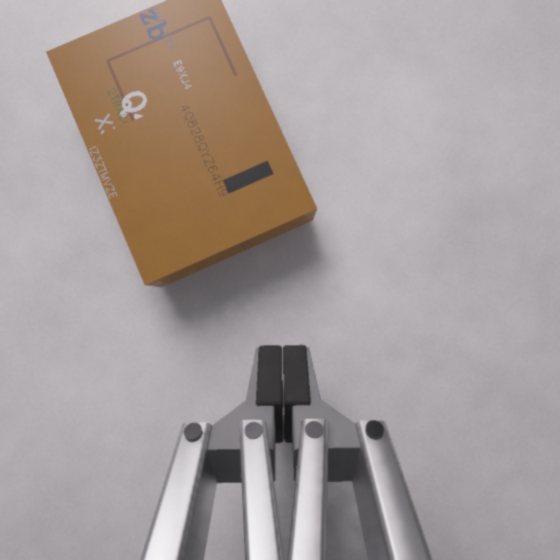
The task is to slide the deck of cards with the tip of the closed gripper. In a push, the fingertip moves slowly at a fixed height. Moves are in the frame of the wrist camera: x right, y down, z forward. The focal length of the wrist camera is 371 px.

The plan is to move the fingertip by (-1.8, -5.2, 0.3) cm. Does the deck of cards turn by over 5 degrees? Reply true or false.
false
